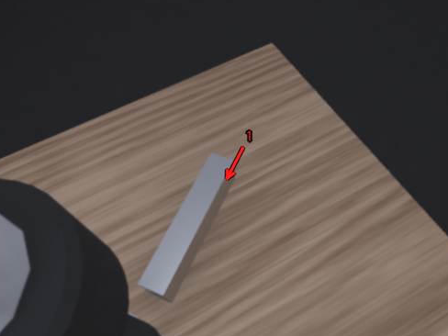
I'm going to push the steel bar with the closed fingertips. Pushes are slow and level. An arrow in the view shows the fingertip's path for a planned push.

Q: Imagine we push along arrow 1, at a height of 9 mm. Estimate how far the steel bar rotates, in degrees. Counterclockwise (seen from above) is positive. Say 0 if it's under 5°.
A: 0
